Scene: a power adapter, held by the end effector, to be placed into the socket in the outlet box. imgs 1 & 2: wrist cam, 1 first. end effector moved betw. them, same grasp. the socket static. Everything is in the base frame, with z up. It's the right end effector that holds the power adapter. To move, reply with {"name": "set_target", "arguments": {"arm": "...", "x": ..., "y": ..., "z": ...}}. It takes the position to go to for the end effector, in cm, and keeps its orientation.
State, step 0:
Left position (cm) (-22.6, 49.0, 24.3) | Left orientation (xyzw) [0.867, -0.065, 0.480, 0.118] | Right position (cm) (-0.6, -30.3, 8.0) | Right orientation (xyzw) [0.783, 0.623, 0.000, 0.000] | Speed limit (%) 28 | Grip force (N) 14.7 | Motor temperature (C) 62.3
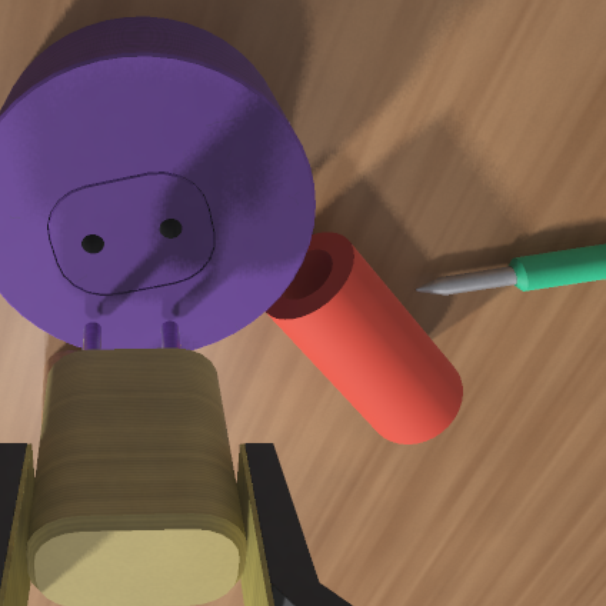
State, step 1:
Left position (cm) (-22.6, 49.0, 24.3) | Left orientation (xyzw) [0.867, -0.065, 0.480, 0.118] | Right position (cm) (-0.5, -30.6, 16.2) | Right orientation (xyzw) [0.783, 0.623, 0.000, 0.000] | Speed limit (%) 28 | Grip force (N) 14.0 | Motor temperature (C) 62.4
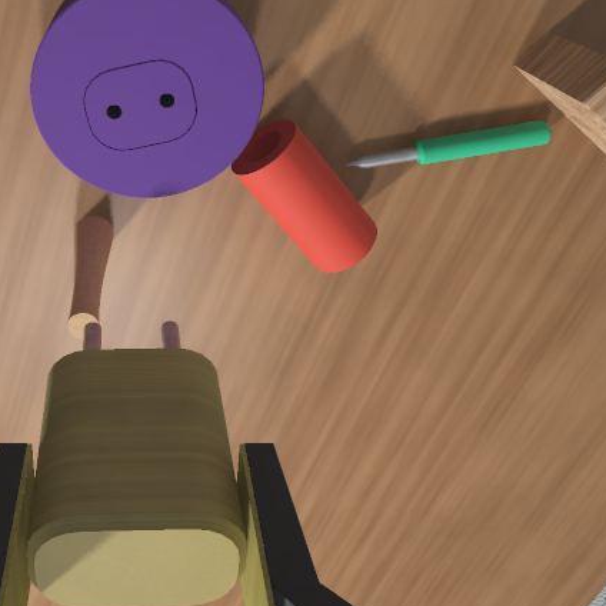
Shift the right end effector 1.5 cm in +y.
{"name": "set_target", "arguments": {"arm": "right", "x": -0.5, "y": -29.1, "z": 16.2}}
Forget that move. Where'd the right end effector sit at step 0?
(-0.6, -30.3, 8.0)
